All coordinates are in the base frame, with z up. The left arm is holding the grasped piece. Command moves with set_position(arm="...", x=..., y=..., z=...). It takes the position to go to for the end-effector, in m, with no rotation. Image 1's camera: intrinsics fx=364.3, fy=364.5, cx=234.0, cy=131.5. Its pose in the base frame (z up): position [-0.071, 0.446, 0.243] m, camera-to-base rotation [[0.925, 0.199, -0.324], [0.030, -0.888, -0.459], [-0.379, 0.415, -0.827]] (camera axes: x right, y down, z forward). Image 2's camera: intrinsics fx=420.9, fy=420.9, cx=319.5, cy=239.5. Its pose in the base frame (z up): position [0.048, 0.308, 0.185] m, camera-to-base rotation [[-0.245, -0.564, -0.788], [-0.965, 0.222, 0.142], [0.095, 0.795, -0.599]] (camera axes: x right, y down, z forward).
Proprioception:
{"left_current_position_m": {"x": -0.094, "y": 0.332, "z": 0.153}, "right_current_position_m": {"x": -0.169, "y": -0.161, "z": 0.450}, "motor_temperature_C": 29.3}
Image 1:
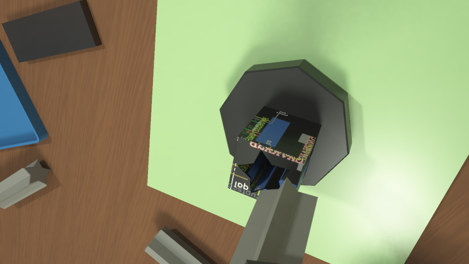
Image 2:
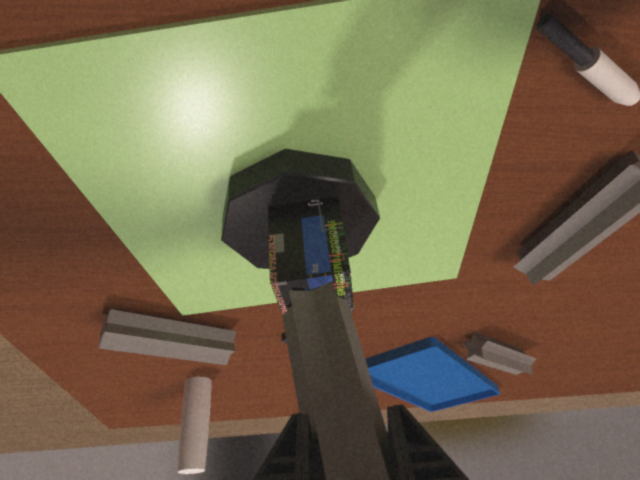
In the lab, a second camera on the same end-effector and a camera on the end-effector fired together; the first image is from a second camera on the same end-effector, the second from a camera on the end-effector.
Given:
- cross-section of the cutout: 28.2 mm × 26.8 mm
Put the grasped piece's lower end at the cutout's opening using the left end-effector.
set_position(arm="left", x=-0.110, y=0.335, z=0.143)
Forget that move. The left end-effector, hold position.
set_position(arm="left", x=-0.094, y=0.332, z=0.153)
